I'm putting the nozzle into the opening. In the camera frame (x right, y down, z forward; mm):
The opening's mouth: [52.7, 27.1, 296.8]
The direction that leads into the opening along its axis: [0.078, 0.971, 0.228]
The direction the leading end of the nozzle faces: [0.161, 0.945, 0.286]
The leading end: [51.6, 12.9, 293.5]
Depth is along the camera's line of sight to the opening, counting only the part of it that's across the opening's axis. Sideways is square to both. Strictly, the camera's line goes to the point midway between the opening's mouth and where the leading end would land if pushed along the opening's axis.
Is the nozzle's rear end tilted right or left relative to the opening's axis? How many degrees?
left, 4.1°

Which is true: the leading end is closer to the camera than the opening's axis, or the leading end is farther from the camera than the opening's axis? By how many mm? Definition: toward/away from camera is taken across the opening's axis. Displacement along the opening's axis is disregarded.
0.0 mm

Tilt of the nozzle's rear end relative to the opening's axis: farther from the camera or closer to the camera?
closer

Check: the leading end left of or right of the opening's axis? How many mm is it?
0.0 mm
